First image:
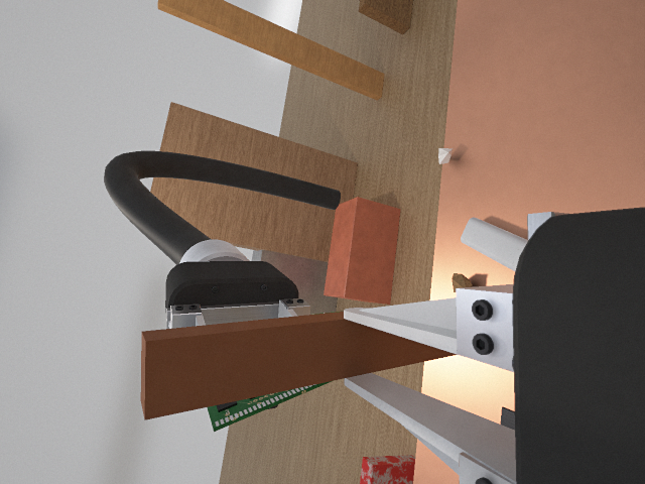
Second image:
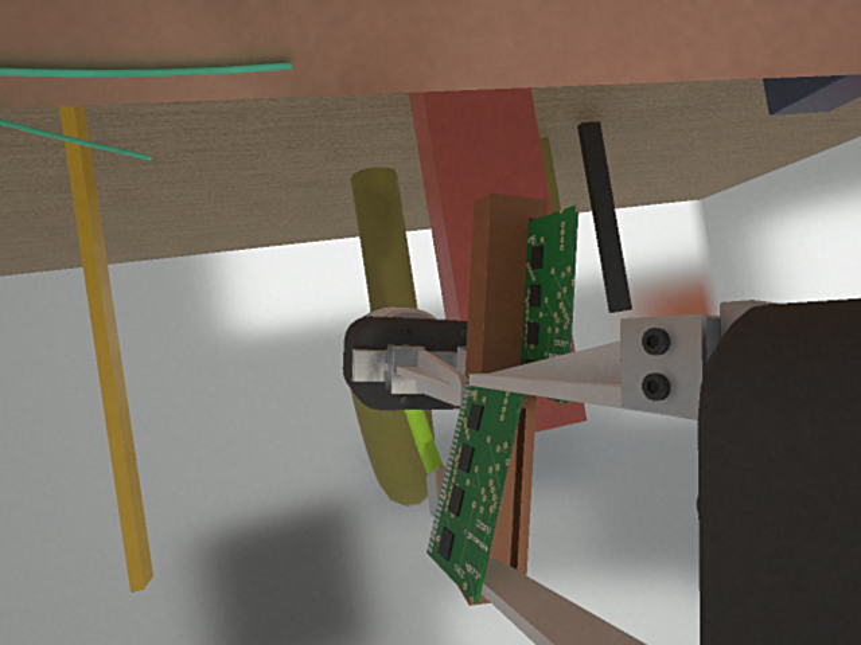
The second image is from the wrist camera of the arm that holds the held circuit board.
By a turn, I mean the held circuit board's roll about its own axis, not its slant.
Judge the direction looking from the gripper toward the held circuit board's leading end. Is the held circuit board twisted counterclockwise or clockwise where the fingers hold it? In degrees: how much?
clockwise, 13.7 deg

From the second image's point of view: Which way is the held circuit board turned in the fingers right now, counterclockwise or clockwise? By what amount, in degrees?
clockwise, 13.7 deg

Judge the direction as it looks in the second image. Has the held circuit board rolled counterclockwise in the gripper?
no
